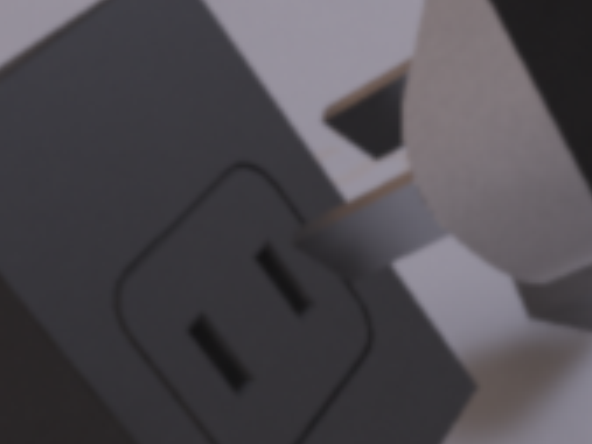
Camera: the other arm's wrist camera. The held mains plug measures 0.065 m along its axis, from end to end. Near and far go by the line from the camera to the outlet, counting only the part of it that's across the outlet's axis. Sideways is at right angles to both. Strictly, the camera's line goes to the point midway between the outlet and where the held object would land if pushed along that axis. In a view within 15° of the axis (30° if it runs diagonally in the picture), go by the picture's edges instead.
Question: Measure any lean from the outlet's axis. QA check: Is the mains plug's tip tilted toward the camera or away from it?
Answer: The tip is tilted 5° away from the camera.
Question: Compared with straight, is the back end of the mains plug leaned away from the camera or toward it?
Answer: Toward the camera
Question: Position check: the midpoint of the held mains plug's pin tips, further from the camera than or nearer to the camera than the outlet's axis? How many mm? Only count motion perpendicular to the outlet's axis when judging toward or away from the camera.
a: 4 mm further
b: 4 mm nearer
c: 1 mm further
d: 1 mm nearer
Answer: b
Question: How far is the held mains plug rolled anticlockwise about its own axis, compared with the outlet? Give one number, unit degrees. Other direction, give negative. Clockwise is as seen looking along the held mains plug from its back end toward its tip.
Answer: 25
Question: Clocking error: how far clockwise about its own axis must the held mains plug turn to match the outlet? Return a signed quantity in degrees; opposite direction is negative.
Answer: 25
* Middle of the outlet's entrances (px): [254, 317]
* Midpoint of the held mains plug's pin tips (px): [334, 196]
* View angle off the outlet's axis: 49°
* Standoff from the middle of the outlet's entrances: 17 mm
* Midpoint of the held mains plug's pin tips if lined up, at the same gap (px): [392, 252]
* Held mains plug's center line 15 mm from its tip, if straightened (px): [471, 126]
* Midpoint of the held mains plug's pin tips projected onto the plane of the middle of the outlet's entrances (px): [195, 266]
